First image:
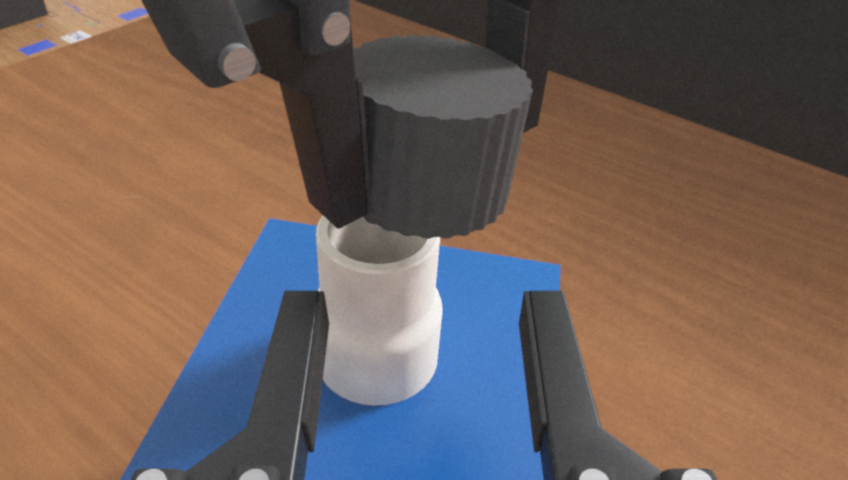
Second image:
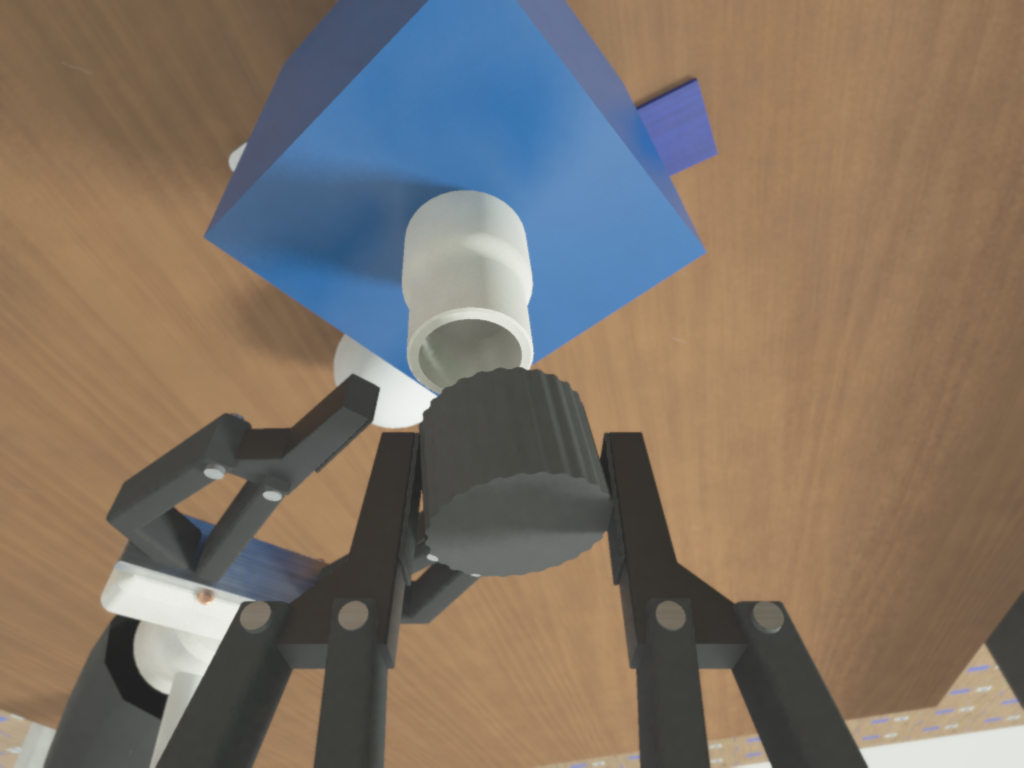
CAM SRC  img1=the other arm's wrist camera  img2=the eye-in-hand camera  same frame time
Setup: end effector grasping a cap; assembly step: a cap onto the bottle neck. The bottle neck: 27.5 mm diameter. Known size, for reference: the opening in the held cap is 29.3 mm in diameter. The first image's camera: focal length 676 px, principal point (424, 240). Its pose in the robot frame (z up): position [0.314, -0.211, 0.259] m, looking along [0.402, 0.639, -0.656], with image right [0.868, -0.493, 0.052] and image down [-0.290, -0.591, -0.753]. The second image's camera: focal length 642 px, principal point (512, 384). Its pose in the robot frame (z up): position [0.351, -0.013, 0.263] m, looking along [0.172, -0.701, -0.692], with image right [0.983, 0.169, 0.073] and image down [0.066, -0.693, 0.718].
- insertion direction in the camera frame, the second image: [-0.07, -0.72, 0.69]
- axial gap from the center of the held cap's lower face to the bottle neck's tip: 13.8 mm

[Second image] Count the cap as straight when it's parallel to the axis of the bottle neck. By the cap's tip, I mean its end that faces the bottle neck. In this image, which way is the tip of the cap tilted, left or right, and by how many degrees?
Left, 4 degrees
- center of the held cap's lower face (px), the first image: (423, 185)
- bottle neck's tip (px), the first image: (378, 229)
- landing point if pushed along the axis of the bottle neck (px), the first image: (419, 236)
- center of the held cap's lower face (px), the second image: (502, 426)
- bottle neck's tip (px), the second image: (470, 358)
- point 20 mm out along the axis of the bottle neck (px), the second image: (473, 428)
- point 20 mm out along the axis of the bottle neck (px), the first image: (379, 153)

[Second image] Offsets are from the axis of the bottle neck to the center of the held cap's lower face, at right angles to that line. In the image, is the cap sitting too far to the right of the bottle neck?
Yes
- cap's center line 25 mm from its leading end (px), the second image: (520, 529)

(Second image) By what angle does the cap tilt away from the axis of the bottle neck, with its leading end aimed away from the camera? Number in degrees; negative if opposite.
0
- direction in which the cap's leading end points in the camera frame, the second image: [-0.15, -0.71, 0.69]

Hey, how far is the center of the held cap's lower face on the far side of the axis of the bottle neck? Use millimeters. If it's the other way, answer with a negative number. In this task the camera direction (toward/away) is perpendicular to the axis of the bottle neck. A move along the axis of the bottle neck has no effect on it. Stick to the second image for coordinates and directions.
7.3

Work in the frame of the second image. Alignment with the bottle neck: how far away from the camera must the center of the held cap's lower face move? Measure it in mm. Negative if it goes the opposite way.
-7.3
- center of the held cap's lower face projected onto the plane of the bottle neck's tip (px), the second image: (498, 380)

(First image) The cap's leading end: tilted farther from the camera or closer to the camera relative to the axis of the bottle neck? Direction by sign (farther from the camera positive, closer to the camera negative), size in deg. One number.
-3
